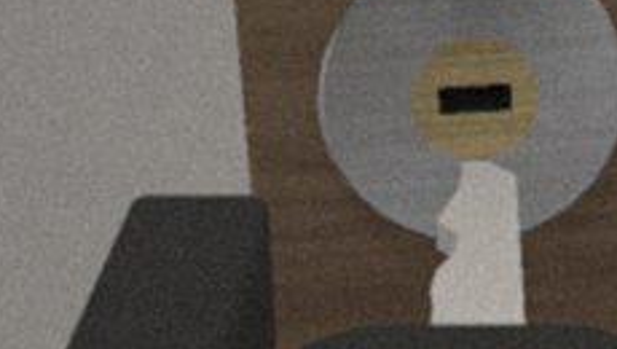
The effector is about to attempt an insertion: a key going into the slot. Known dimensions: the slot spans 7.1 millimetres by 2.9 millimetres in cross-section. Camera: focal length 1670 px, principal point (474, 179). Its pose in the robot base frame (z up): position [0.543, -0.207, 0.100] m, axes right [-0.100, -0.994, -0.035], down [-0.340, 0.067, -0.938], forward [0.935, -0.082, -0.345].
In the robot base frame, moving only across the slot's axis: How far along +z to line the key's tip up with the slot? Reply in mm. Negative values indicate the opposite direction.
-2.3
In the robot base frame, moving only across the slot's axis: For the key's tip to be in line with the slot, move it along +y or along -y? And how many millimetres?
-y, 2.7 mm
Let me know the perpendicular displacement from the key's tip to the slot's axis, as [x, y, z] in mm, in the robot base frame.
[0.0, -2.7, -2.3]
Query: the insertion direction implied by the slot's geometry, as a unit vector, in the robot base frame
[1.00, 0.00, 0.00]
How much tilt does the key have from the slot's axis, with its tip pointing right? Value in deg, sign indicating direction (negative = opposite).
6.6
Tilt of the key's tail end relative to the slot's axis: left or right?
left
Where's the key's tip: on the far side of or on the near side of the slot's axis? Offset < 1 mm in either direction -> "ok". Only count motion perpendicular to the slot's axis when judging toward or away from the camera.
near side
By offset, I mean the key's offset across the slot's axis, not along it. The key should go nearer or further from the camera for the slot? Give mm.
Further, 2.9 mm.
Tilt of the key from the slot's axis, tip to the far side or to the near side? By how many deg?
near side, 2.0°
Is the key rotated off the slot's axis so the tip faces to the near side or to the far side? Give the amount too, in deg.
near side, 2.0°
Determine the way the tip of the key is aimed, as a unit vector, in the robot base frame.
[0.99, -0.10, 0.06]
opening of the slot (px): (475, 99)
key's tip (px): (474, 173)
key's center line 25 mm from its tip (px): (474, 323)
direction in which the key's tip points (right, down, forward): [0.00, -0.40, 0.91]
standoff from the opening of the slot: 27.1 mm
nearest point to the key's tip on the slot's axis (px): (508, 197)
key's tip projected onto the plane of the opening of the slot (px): (446, 77)
